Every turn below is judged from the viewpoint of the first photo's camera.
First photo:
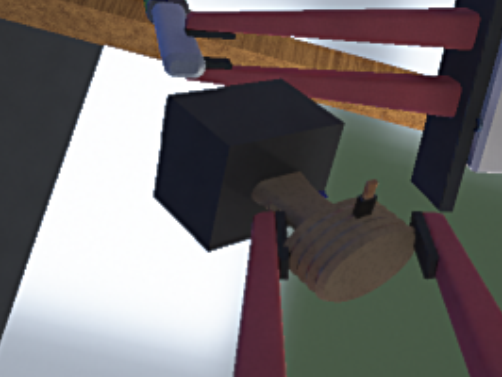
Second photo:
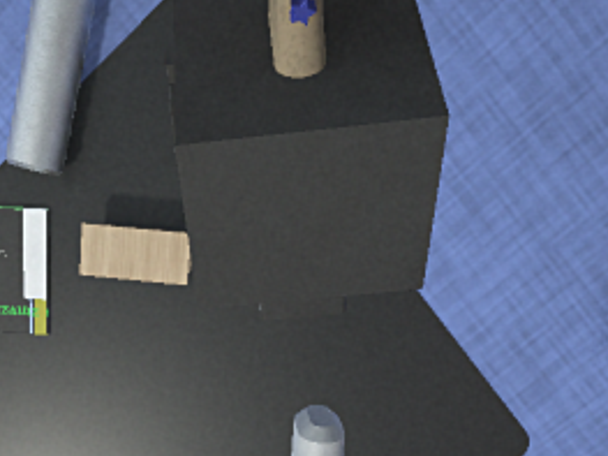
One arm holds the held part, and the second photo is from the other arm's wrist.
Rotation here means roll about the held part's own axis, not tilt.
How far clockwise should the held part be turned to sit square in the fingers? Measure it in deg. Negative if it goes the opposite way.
-13
